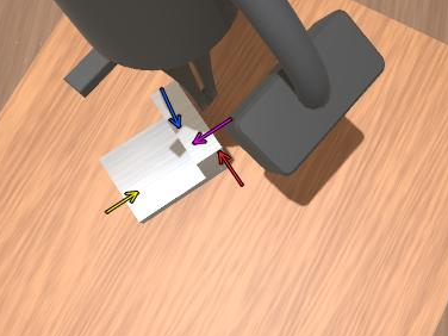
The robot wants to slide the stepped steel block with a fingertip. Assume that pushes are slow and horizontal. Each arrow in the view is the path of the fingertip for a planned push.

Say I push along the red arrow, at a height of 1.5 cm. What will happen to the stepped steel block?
It slides, and turns counterclockwise by about 10° (seen from above).
